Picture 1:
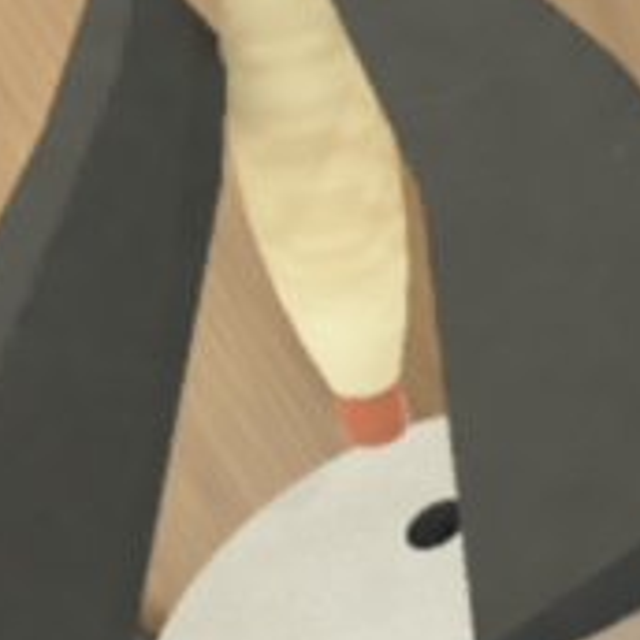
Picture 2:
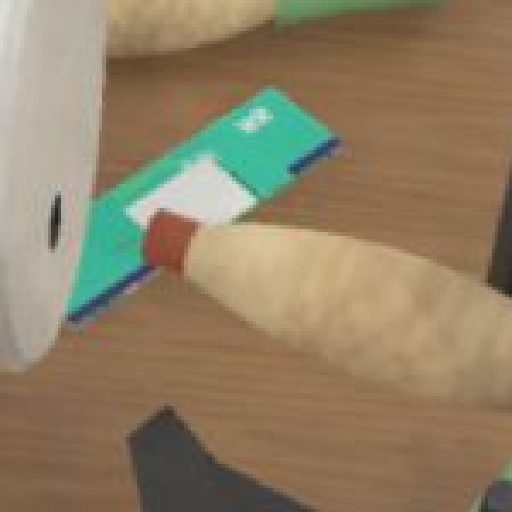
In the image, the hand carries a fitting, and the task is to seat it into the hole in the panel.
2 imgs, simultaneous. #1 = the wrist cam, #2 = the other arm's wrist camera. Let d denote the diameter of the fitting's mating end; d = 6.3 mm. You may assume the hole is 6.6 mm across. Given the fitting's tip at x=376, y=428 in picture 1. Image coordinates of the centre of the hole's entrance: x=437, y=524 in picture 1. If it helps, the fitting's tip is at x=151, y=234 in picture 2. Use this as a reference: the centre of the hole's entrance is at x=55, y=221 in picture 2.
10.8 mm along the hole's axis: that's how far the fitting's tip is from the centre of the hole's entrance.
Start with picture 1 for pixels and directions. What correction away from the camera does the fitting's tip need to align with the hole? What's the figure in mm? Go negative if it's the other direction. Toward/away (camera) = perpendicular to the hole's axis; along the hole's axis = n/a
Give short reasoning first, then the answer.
Picture 1: tip at x=376, y=428, hole at x=437, y=524
Picture 2: tip at x=151, y=234, hole at x=55, y=221
Let g be the gap along the axis, d the offset away from picture 1's camera, and s the offset to the right in picture 1
s ≈ -0.5 mm
In picture 1 it looks 9.8 mm out along the axis: 0.83 g + 0.56 d = 9.8
In picture 2 it looks 10.9 mm out along the axis: 0.98 g + 0.17 d - 0.08 s = 10.9
Solving: g = 10.8 mm, d = 1.4 mm
Answer: -1.4

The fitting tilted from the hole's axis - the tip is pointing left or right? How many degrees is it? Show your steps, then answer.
Tip at x=376, y=428
30 mm back along its center line: x=309, y=133
If it were straight, that would be at x=225, y=162
The difference has a component of 88.1 px right
At about 11.46 px/mm, that's 88.1 / 11.46 = 7.7 mm
Its back end leans asin(7.7 / 30) = 15° that way, so its tip points left
Answer: Left, 15°

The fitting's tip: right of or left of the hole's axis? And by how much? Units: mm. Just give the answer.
Left, 0.5 mm

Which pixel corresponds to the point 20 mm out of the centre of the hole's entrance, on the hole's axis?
x=340, y=353

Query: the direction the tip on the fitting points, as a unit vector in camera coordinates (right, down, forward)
[0.21, 0.94, 0.27]

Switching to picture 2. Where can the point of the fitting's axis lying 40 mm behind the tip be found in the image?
x=496, y=355

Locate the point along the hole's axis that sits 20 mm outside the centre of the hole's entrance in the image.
x=231, y=242

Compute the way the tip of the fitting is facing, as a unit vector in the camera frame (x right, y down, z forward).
[-0.89, -0.37, 0.28]

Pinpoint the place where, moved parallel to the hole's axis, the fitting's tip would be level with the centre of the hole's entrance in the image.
x=57, y=223

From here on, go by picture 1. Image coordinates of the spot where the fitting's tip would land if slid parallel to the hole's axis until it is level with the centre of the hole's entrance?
x=427, y=518
